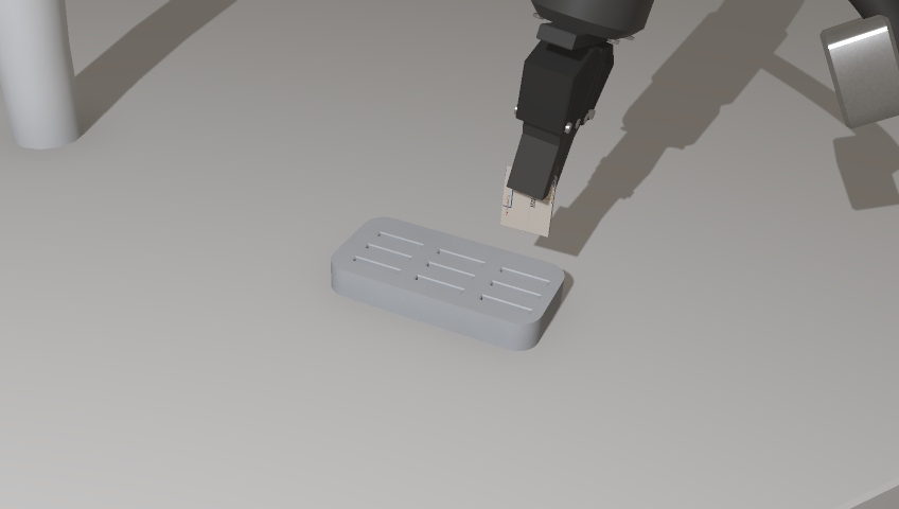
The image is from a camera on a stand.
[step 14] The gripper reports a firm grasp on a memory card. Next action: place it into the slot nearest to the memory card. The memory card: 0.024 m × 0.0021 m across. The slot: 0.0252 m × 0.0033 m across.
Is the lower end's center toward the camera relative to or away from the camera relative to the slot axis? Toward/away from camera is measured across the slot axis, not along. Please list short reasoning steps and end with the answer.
Lower end at [524, 230], slot at [515, 289]
Gap along the axis ≈ 32.3 mm
Pushed straight in, it lands at [518, 285]
Its miss has a component of 4.9 px away from the camera
Scale that way ≈ 1.17 px/mm
Offset = 4.9 / 1.17 = 4.2 mm
So: Away
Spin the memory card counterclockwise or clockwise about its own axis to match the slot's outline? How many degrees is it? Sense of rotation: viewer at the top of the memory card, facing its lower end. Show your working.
Across its lower end, its midline runs from [501, 224] to [548, 236]
Matched to the slot, that would run from [501, 223] to [548, 236]
So it's rolled about 1° counterclockwise
So: Clockwise, 1°
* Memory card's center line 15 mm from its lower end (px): [527, 203]
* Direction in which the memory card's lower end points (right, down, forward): [-0.05, 0.83, 0.55]
